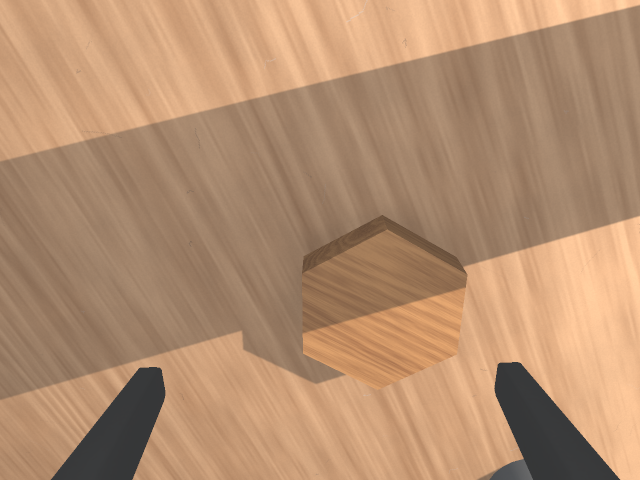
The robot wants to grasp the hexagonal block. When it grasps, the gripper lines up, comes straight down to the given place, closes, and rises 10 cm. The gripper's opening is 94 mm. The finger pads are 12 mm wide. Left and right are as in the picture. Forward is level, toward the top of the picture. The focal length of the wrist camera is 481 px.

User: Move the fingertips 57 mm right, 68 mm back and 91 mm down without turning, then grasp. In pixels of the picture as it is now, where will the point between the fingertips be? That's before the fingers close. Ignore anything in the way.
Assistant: (437, 373)

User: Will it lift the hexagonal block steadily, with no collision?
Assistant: No.
